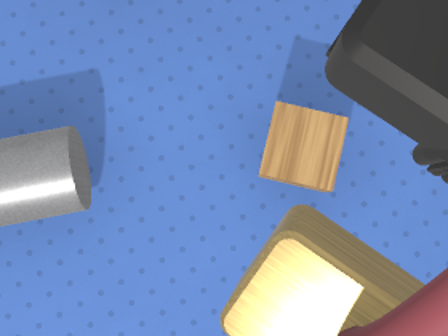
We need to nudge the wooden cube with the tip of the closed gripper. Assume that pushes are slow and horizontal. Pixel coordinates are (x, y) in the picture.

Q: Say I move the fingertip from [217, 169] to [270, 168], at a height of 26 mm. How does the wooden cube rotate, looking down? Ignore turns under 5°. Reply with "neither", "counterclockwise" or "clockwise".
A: counterclockwise
